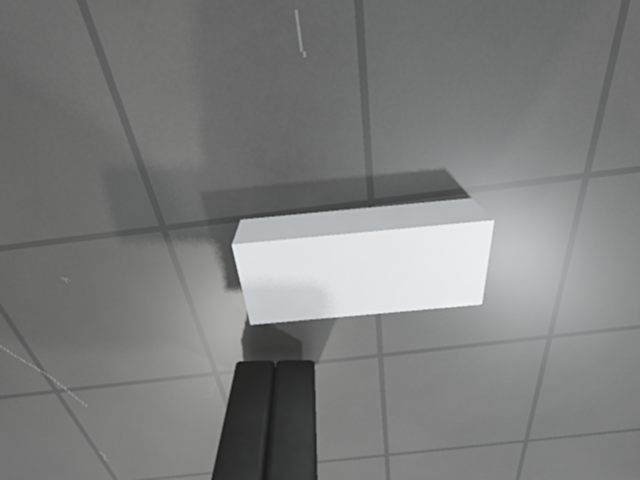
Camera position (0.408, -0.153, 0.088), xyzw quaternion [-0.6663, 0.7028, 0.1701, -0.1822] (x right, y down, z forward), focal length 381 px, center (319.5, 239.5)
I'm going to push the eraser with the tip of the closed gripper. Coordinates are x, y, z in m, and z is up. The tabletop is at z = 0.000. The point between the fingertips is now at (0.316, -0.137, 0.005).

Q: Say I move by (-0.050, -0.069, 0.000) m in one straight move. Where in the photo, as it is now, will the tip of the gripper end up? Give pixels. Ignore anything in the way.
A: (477, 458)

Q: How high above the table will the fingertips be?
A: 0.005 m

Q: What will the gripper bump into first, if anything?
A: Nothing

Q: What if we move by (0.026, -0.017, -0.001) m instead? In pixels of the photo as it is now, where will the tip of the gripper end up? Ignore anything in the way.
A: (329, 301)
